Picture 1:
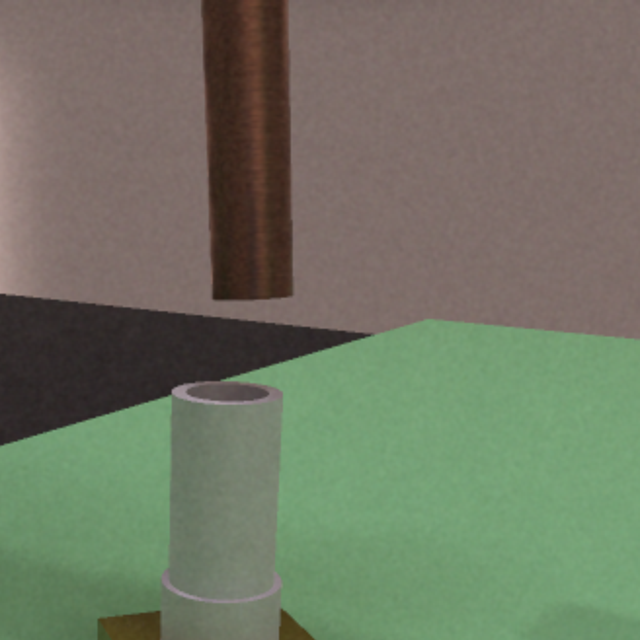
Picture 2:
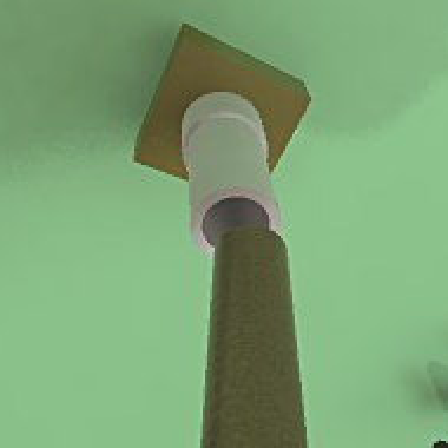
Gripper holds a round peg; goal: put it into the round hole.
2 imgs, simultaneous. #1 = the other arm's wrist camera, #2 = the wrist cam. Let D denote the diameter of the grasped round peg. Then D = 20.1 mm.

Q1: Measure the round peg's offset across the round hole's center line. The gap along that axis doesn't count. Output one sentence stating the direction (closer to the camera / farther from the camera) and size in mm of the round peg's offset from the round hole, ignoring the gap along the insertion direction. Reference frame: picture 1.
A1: The round peg is 3 mm farther from the camera.

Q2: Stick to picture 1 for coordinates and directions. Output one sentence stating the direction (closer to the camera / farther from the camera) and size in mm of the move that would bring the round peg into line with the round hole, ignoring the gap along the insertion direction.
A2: Move it 3 mm closer to the camera.

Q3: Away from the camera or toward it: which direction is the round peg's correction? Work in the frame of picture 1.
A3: Toward the camera.

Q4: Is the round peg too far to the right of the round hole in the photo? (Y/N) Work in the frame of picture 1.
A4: Y

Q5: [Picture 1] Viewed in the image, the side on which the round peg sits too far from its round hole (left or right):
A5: Right

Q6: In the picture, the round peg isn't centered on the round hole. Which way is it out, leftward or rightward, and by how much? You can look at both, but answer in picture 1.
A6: Rightward, 5 mm

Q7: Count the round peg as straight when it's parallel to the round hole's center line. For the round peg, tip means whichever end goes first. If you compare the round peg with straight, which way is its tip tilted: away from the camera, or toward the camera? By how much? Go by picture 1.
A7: Toward the camera, 3 degrees

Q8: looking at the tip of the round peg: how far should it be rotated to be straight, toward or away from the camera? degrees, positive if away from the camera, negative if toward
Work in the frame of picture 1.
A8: +3°

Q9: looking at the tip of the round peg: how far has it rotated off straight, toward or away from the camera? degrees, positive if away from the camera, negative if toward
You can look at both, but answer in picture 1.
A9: -3°

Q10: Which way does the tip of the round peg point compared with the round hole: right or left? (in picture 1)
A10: Right

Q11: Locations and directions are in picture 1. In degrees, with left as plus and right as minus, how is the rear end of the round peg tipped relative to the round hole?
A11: +4°

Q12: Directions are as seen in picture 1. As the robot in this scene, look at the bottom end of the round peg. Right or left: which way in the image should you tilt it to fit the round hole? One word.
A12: left
